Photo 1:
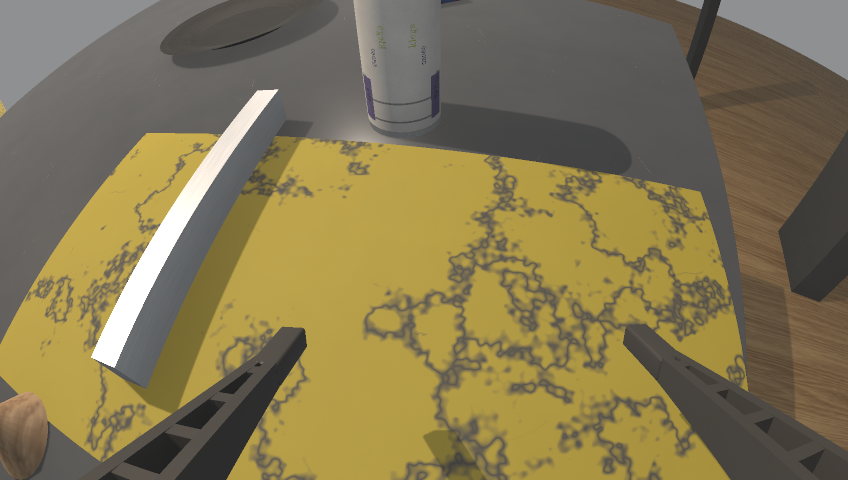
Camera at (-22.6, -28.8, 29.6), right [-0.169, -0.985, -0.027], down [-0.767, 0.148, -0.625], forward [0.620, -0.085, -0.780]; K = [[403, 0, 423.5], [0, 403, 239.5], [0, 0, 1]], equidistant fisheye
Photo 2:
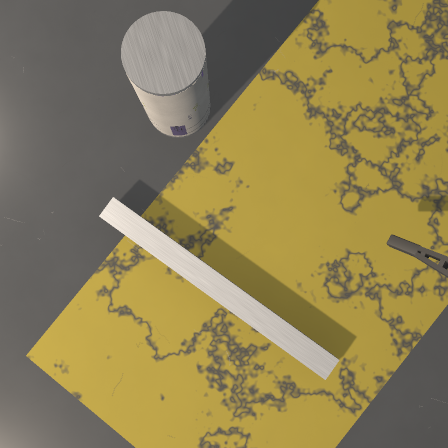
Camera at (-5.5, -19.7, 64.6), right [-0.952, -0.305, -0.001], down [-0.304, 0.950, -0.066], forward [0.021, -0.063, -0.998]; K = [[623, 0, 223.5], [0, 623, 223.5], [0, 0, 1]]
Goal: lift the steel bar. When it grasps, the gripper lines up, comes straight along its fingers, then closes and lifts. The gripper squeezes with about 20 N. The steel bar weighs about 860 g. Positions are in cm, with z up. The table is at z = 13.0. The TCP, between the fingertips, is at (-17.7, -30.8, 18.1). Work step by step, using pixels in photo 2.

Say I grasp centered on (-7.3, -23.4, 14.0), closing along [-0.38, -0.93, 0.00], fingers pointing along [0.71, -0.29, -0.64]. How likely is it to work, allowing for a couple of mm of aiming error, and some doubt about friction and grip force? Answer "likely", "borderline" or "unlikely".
Open fingertips: (219, 277) and (301, 179)
Their height above the table: 1.0 cm
Way in: a finger hits the steel bar at (243, 300).
Answer: unlikely
